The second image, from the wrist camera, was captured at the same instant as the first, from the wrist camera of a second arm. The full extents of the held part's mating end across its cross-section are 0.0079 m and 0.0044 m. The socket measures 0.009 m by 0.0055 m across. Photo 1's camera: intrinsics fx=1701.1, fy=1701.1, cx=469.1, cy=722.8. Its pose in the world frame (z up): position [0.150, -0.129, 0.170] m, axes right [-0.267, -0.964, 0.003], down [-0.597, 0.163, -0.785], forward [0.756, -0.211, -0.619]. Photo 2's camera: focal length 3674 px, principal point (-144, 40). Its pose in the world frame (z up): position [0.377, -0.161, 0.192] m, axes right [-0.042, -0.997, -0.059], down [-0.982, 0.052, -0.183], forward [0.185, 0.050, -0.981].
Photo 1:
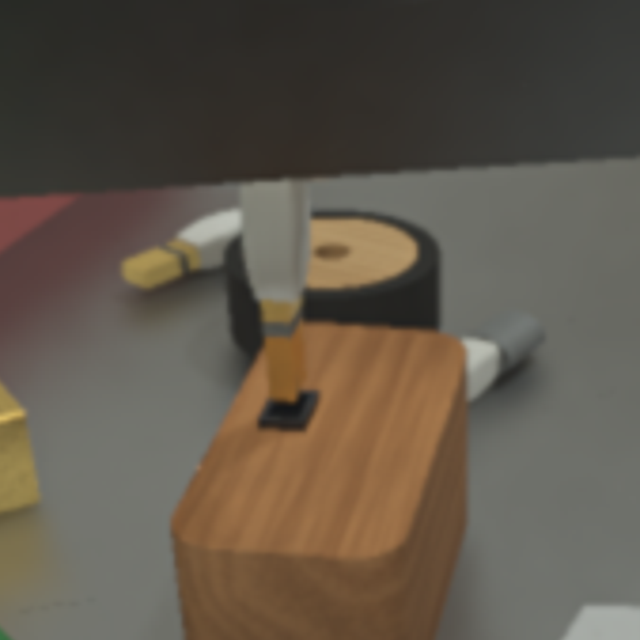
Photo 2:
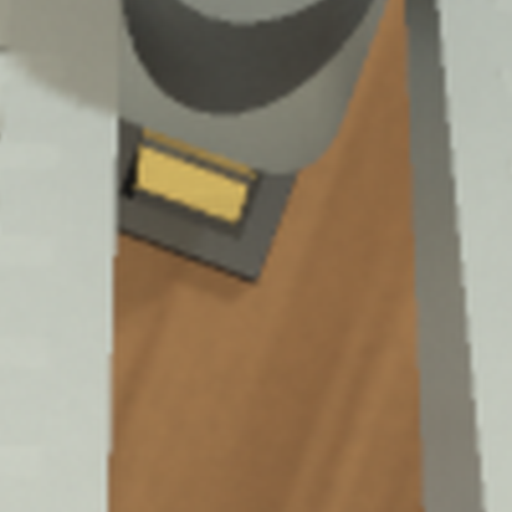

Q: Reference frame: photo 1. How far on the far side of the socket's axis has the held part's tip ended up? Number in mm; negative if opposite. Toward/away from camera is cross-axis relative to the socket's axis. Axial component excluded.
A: -0.4
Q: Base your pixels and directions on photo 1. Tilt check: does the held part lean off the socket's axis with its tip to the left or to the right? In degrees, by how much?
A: 0°
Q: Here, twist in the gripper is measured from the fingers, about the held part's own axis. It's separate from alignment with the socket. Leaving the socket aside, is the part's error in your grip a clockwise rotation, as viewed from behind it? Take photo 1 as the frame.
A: Yes
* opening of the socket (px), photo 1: (288, 404)
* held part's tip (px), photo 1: (288, 389)
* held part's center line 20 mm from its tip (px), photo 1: (279, 273)
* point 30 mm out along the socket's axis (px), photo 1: (276, 229)
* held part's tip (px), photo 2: (219, 118)
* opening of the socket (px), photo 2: (215, 119)
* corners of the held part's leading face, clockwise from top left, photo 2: (203, 13), (301, 50), (235, 224), (136, 187)
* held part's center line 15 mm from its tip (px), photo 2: (234, 53)
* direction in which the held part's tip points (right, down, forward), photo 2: [0.06, 0.18, 0.98]
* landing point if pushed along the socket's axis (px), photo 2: (216, 129)
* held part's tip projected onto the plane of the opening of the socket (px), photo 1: (289, 406)
